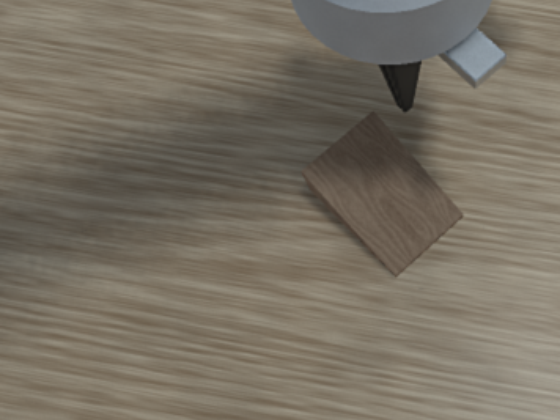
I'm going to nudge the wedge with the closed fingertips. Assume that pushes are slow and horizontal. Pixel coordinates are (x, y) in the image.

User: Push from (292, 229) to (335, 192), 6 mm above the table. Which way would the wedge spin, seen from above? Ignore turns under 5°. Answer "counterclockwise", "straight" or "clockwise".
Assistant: clockwise
